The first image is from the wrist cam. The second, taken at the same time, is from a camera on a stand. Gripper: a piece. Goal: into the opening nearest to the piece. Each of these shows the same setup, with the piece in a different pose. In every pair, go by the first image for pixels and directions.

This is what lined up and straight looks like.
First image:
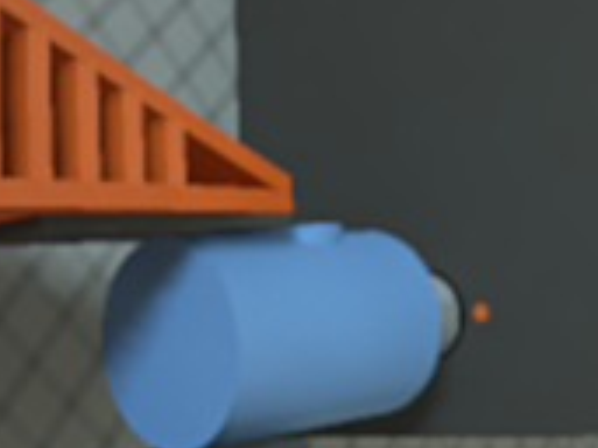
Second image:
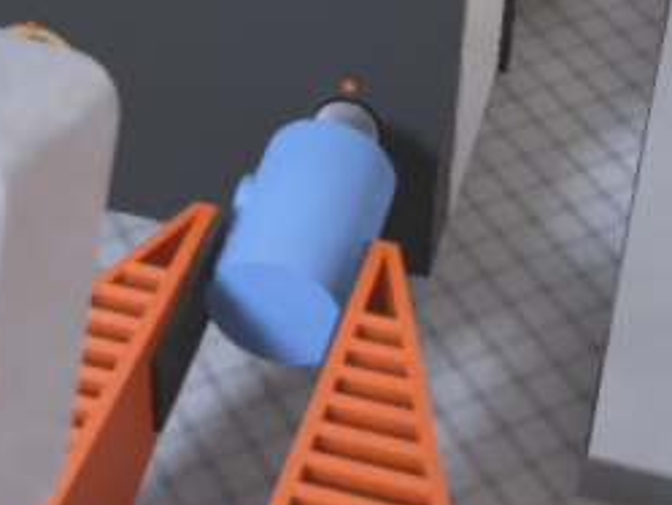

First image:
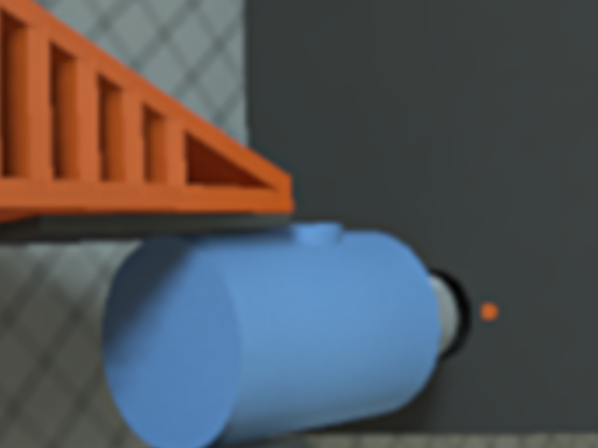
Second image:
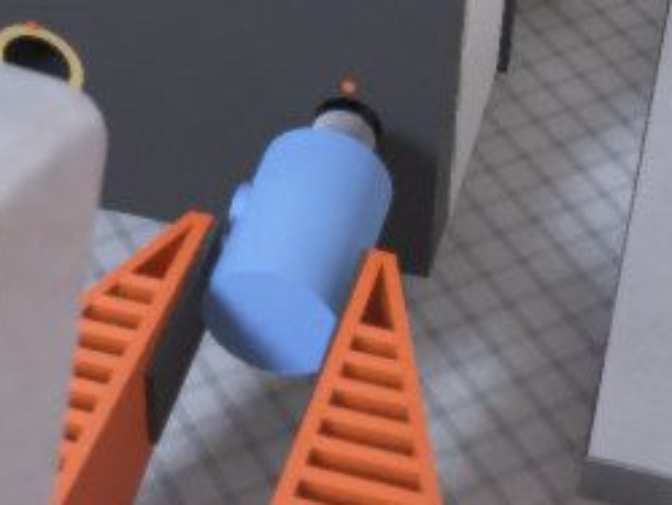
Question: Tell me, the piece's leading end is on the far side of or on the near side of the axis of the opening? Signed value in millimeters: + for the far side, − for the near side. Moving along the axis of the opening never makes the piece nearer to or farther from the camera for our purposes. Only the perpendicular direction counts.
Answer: 0.2

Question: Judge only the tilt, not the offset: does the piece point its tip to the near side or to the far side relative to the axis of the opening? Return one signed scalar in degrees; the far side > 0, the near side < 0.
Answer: 0
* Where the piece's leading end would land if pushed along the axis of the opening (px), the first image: [434, 315]

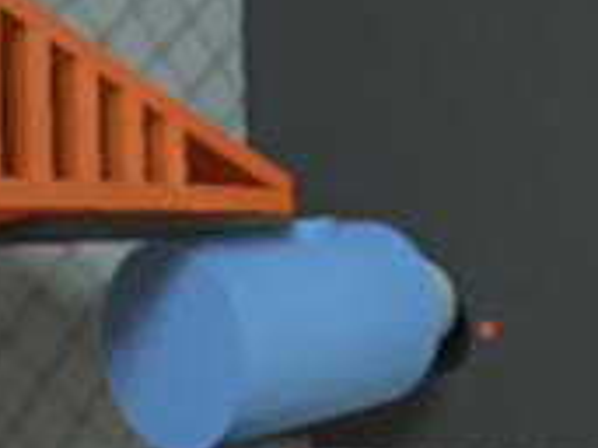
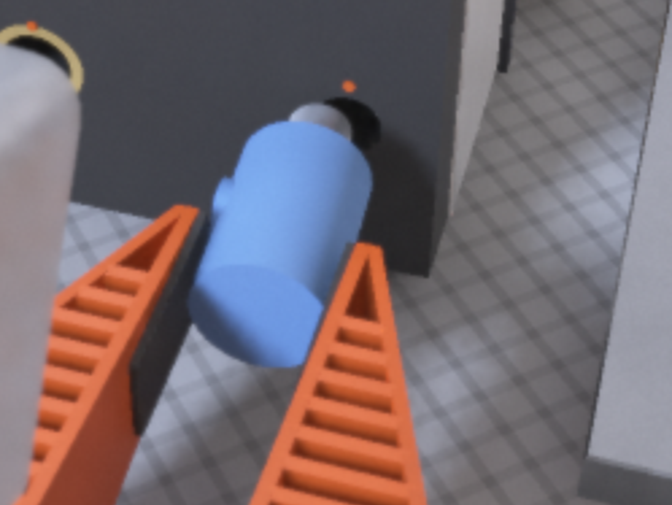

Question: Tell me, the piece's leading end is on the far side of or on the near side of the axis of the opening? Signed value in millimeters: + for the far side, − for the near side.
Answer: -0.4

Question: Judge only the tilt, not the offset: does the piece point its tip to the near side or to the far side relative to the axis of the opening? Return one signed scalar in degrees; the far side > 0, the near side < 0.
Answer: 1
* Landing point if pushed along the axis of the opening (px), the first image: [432, 301]
